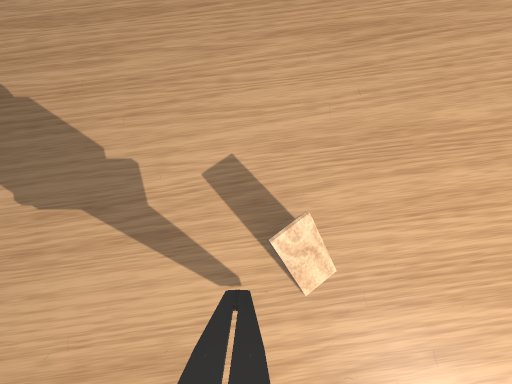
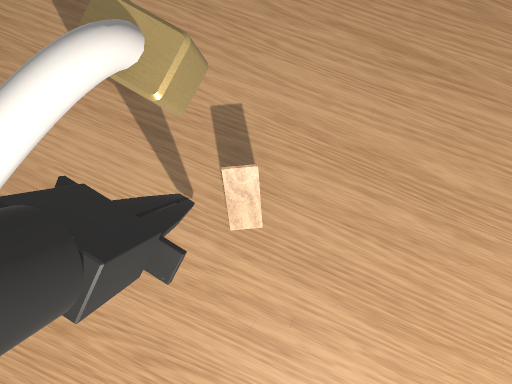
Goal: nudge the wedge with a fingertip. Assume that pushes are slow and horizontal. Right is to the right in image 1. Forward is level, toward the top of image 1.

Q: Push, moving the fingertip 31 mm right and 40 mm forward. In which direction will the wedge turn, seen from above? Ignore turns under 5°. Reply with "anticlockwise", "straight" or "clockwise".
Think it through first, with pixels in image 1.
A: The push goes from [238, 292] to [276, 239].
In image 1, it goes mostly up.
The center of mass is at [297, 248].
The push's line passes left of the center of mass.
Pushing up, left of the center of mass, turns it clockwise.
Answer: clockwise
